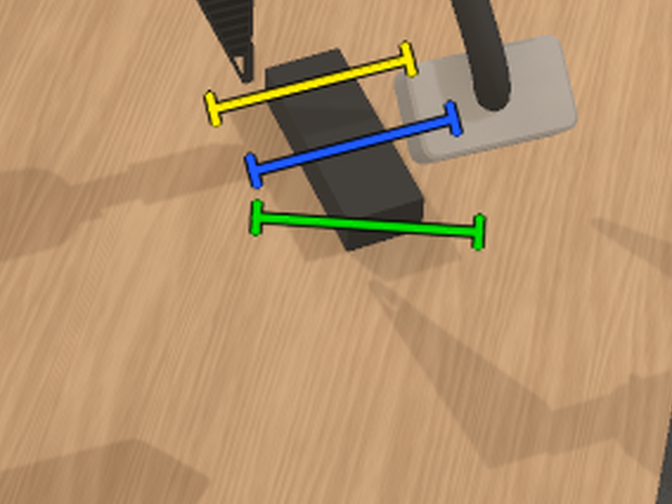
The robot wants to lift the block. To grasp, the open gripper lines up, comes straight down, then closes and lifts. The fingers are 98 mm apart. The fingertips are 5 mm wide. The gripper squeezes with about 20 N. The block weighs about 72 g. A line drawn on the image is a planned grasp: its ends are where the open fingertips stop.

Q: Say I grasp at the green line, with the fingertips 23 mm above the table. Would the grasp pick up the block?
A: No.
